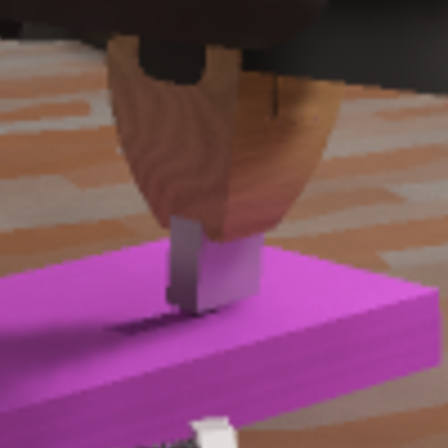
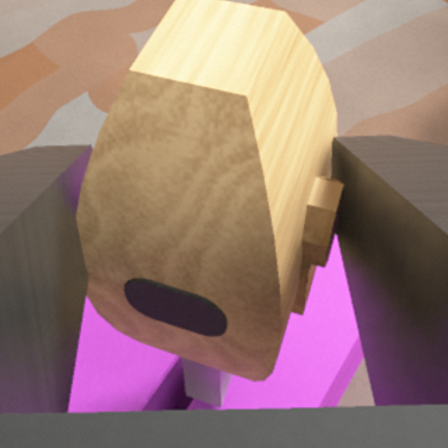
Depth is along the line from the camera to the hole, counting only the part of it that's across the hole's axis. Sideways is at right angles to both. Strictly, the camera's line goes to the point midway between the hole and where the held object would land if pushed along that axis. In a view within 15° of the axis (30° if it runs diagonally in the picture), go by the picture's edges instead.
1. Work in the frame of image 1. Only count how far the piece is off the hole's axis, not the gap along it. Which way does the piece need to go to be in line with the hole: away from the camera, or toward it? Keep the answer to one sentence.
It needs to go toward the camera.
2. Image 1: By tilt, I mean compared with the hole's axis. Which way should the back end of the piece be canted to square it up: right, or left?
It should be canted left.
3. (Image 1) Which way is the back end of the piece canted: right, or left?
It's canted right.
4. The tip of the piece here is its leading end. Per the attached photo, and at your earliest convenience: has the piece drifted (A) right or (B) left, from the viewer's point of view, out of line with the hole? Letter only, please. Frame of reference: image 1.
A
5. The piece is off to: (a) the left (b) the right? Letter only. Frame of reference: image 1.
b
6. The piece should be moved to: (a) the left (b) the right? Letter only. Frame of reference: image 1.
a
